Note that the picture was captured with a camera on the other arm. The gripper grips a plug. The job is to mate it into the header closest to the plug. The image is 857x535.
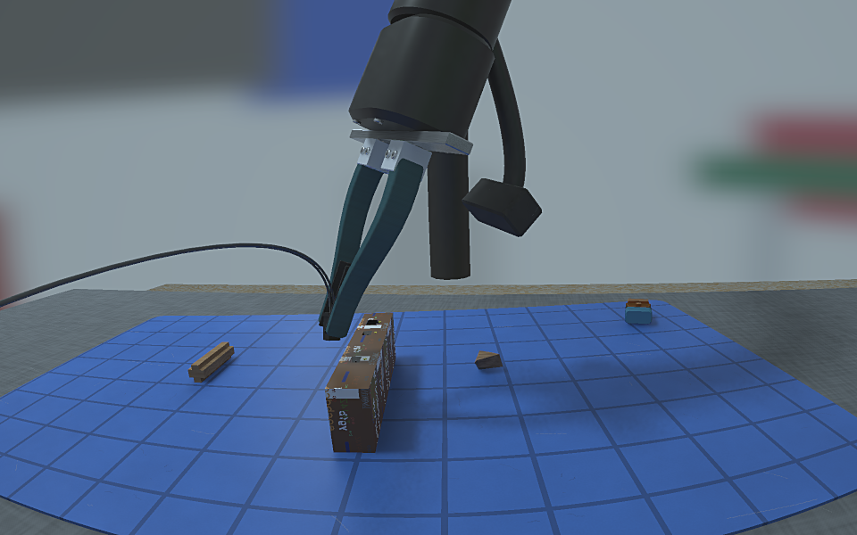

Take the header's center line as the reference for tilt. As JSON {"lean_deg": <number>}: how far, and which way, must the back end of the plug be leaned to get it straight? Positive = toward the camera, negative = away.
{"lean_deg": 13}

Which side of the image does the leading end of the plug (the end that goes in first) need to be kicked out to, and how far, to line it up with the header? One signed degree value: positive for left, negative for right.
-7°

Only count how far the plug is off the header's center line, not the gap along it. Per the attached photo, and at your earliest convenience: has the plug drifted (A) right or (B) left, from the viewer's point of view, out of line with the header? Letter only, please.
B

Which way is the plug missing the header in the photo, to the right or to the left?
It's missing it to the left.

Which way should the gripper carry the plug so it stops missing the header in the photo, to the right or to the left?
It should carry it to the right.

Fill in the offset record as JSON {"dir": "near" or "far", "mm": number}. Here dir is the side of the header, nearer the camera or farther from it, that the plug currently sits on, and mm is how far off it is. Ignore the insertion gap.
{"dir": "far", "mm": 3.9}

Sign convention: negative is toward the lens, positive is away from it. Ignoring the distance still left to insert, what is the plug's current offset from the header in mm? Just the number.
3.9

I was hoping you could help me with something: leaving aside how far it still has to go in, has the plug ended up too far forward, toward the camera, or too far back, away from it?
back
